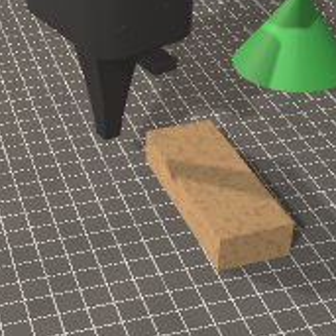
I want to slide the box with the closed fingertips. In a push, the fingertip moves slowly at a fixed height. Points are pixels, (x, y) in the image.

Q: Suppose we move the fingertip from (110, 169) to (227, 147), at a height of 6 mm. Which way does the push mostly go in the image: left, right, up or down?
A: right

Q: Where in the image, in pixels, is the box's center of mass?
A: (213, 189)

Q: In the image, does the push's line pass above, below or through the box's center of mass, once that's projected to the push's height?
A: Above it

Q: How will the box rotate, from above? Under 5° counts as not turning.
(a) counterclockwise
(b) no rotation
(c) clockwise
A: c
